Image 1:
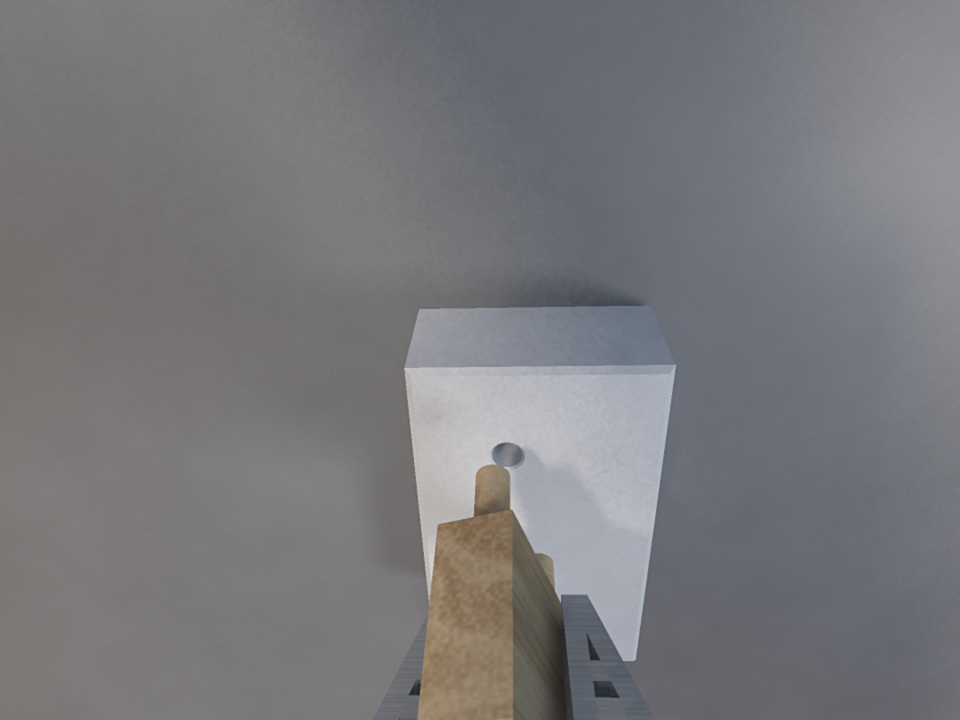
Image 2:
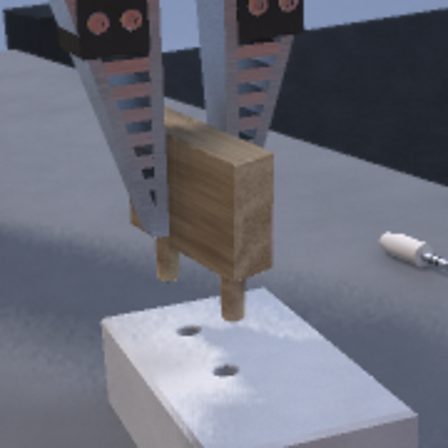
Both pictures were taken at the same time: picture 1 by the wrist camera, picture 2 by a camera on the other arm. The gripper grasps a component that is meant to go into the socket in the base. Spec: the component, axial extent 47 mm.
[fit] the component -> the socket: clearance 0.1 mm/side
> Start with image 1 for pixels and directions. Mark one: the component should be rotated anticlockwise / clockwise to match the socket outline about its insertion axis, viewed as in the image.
clockwise
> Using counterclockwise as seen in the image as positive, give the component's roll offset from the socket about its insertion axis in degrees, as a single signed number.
18
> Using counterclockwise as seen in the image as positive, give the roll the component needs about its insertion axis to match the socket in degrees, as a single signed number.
-18
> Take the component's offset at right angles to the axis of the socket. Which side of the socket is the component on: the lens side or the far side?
the lens side
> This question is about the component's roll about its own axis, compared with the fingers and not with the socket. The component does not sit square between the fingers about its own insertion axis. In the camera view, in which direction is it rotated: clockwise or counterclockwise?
Counterclockwise
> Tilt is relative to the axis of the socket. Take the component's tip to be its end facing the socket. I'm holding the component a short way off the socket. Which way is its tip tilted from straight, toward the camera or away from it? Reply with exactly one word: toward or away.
toward
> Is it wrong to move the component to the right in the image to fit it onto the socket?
Yes
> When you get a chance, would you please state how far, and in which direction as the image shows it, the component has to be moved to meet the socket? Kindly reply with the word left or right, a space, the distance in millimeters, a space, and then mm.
left 1.9 mm
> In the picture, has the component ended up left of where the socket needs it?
No
